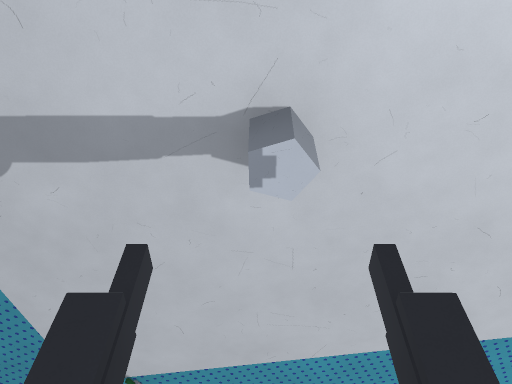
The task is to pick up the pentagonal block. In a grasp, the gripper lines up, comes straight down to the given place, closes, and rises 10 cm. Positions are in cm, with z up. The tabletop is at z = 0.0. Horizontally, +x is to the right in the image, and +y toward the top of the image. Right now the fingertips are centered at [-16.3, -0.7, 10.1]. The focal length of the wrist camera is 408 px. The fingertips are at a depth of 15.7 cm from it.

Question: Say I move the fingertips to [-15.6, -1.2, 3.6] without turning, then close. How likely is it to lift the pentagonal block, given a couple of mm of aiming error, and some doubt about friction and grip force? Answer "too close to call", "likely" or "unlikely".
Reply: too close to call

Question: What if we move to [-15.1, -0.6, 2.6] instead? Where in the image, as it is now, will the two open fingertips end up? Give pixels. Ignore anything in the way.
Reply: [203, 152] and [363, 151]

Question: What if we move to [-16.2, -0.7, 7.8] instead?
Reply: [163, 216] and [360, 216]
